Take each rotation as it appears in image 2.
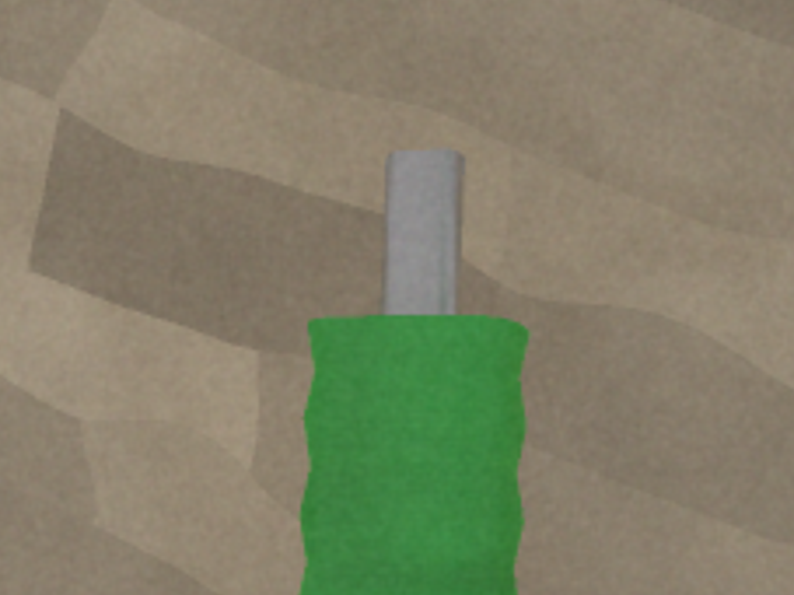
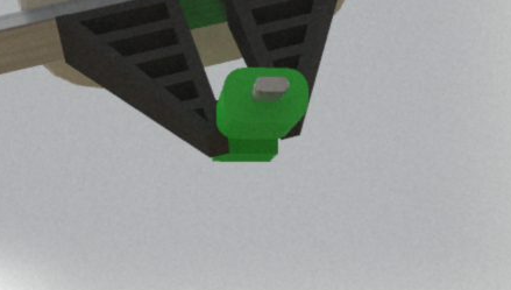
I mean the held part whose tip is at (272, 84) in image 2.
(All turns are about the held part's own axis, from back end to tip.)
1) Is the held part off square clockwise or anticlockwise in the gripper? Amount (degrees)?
Clockwise, 15°
